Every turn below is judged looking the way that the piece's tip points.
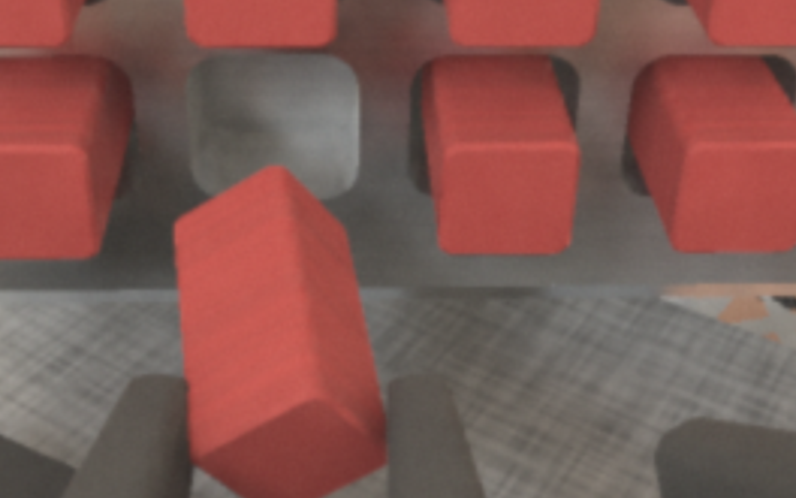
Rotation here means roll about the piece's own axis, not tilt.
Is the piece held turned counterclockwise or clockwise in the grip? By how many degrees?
counterclockwise, 31°
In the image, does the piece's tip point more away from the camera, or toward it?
away
